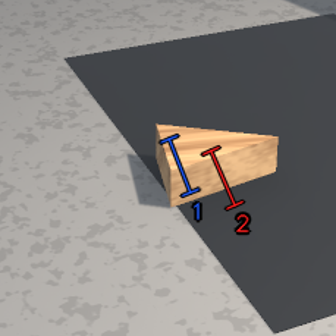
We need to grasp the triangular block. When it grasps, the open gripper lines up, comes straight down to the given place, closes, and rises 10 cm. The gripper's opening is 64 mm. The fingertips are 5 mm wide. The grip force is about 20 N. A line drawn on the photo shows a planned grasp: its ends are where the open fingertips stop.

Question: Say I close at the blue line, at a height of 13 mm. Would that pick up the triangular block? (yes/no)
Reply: yes
